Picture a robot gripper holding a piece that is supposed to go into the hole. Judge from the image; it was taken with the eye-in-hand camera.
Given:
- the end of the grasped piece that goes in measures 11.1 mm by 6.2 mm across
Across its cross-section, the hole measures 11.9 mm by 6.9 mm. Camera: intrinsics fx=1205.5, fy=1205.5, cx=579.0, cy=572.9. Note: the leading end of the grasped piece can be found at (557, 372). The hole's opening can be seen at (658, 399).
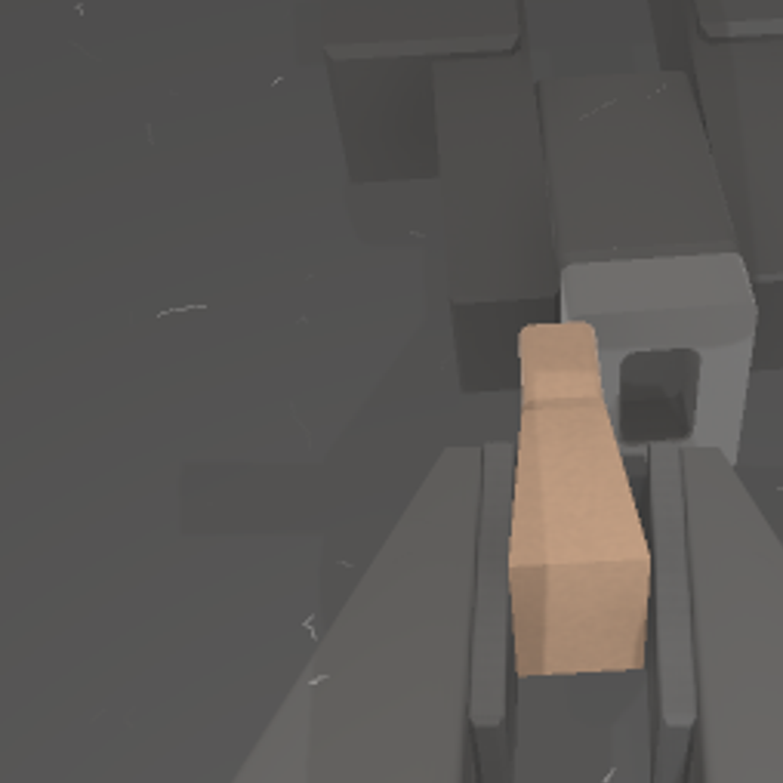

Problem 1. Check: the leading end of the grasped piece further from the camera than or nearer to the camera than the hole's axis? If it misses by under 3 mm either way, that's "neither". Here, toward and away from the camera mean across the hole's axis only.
nearer
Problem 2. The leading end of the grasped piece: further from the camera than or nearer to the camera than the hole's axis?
nearer
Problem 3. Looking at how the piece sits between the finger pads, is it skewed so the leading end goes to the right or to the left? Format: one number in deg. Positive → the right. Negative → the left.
-4
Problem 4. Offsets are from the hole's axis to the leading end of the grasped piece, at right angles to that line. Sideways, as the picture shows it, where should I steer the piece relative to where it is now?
Further right
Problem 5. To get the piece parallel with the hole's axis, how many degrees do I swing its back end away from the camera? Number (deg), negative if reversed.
1
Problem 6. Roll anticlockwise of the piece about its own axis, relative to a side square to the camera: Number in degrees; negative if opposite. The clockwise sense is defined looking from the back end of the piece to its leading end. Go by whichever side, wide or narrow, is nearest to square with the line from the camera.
-3
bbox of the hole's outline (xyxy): [619, 348, 699, 445]
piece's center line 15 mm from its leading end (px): (569, 504)
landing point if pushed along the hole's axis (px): (551, 329)
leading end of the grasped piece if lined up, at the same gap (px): (666, 440)
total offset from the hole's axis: 14 mm
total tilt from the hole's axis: 2°
